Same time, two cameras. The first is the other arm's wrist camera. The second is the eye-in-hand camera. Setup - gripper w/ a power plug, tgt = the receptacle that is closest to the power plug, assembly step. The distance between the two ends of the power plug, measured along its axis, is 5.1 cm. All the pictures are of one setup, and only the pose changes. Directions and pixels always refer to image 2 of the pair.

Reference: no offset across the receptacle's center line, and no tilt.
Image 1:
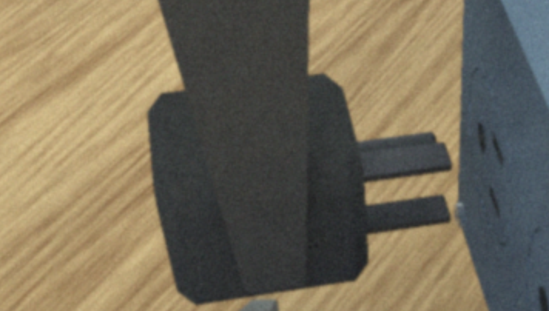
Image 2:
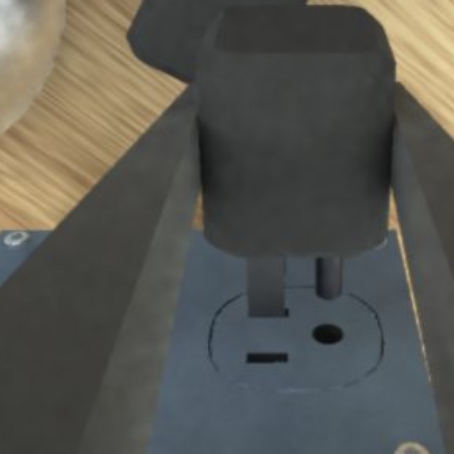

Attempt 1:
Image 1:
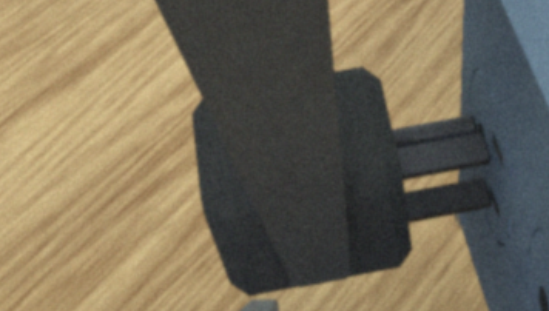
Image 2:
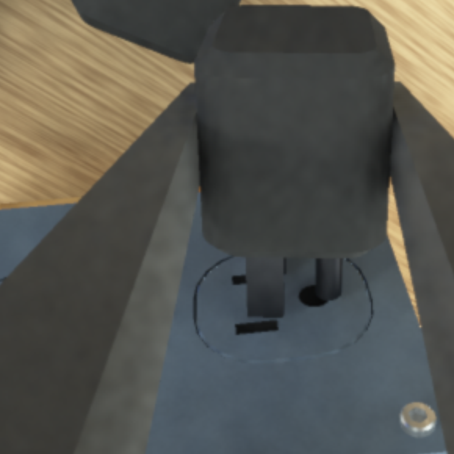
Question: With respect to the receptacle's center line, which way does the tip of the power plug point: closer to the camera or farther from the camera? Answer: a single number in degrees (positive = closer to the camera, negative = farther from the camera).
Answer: 6
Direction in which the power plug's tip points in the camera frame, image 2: [0.00, 0.93, 0.36]

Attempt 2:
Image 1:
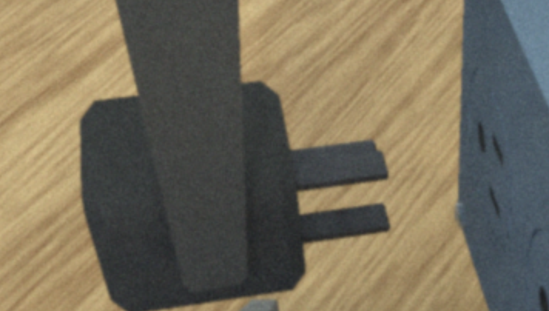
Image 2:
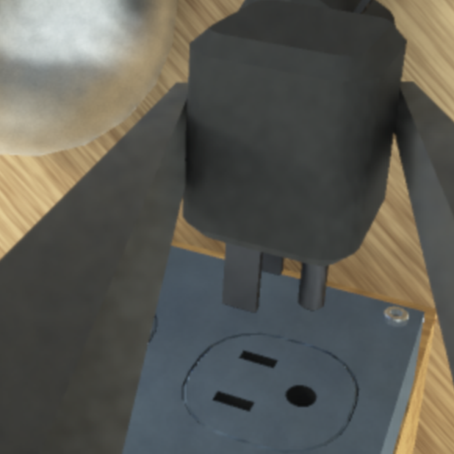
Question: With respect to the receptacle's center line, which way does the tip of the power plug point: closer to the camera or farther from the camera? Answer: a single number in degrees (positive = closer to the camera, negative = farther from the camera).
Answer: 0
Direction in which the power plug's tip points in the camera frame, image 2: [-0.09, 0.94, 0.33]

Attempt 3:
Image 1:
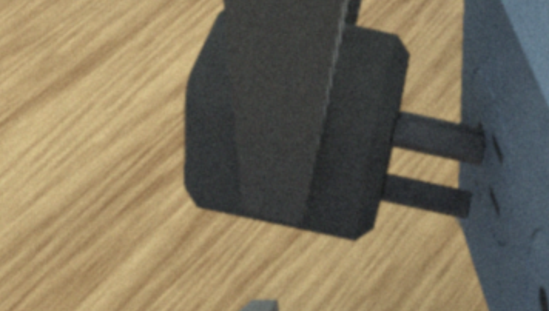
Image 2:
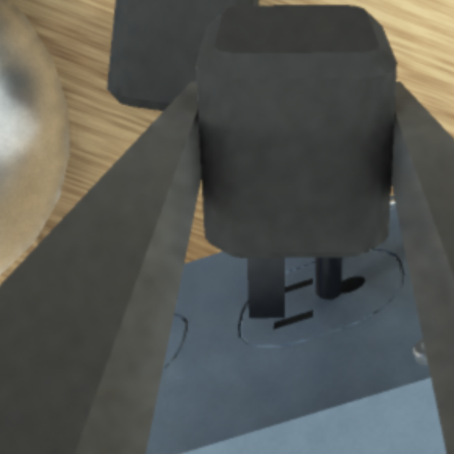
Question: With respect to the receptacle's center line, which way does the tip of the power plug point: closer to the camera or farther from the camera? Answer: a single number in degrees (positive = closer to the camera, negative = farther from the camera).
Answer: -13
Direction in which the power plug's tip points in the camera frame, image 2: [0.00, 0.93, 0.36]

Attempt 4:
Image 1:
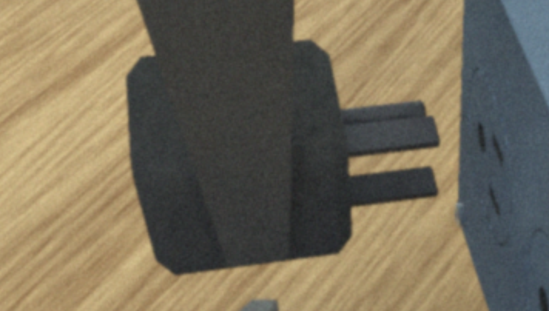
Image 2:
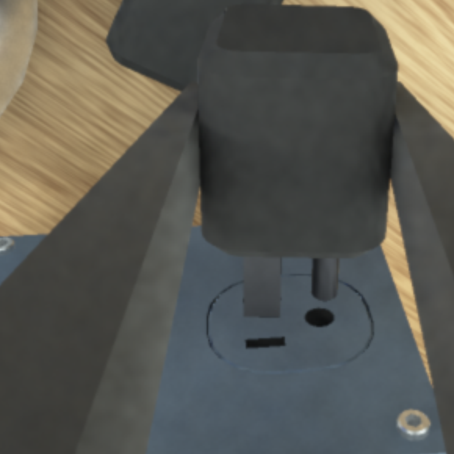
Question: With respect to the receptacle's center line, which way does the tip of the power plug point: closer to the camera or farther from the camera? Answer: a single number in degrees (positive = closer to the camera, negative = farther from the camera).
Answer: 0
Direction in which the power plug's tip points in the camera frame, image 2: [-0.02, 0.93, 0.36]
